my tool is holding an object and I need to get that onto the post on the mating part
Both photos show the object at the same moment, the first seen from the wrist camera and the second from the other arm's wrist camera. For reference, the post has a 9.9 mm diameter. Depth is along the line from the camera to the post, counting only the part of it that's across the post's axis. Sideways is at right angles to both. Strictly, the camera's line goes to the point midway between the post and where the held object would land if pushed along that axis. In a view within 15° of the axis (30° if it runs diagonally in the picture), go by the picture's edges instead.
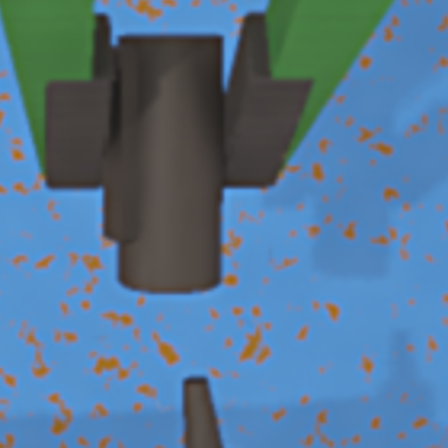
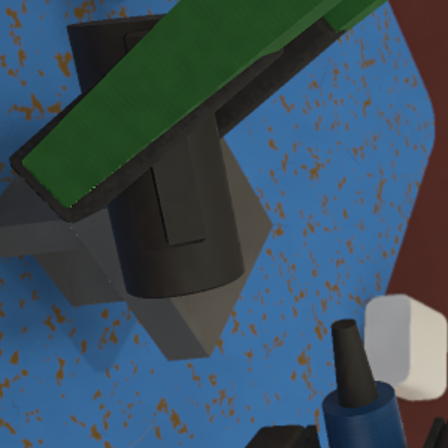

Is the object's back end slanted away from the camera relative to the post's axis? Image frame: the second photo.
Yes

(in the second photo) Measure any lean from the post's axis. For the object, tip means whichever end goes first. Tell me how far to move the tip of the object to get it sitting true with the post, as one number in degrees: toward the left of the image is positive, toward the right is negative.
-2°

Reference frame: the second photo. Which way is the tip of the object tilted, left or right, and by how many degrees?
Left, 2 degrees

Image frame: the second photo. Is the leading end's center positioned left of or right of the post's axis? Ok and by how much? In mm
Left, 16.2 mm

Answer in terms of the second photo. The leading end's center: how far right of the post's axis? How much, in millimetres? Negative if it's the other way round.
-16.2

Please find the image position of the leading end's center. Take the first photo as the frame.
(169, 282)

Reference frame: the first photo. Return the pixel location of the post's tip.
(195, 380)

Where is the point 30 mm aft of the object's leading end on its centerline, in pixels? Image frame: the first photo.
(170, 44)

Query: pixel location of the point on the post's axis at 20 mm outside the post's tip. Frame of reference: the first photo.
(173, 209)

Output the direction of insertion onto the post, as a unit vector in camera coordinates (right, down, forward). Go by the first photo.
[0.13, 0.98, 0.17]

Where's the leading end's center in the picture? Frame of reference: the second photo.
(187, 281)

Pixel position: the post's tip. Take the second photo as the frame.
(343, 324)

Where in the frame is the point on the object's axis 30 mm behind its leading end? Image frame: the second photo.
(133, 29)

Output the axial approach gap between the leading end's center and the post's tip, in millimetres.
7.0 mm

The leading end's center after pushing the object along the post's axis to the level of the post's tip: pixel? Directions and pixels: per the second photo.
(200, 333)

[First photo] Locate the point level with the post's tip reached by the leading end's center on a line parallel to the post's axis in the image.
(176, 335)

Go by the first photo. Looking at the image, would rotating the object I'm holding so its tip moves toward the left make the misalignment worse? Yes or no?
Yes

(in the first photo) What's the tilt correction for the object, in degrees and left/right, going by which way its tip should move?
7° right

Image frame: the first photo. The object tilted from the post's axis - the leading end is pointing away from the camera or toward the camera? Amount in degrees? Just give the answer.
Toward, 2 deg

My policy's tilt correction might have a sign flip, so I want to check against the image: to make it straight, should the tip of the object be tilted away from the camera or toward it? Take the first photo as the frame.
The tip should be tilted away from the camera.
